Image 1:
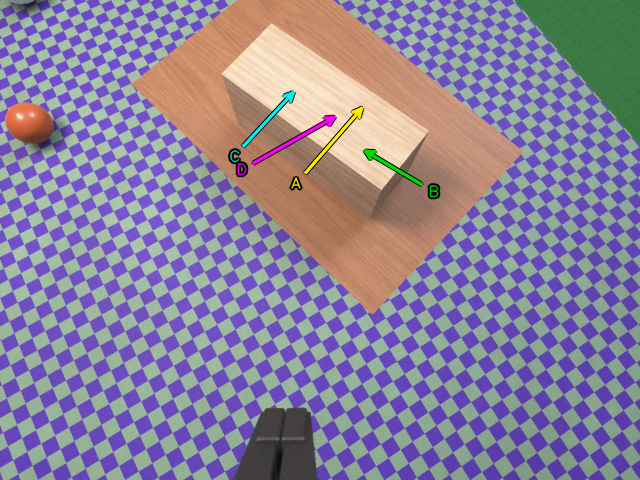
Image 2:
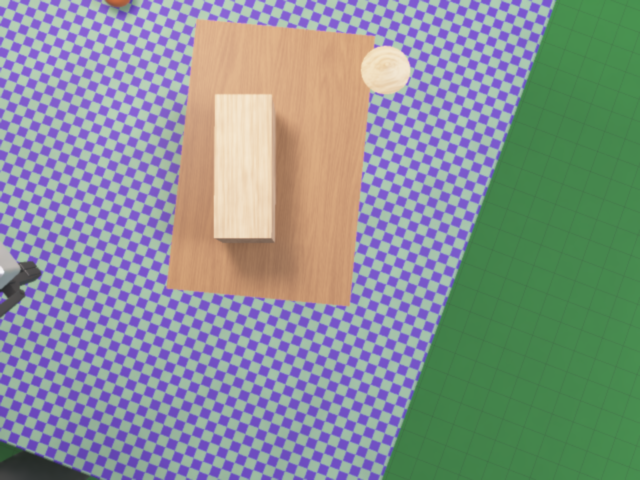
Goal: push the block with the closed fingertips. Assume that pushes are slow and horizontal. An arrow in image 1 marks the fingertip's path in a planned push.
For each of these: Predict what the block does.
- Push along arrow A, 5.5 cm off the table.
It slides, and turns counterclockwise by about 40° (seen from above).
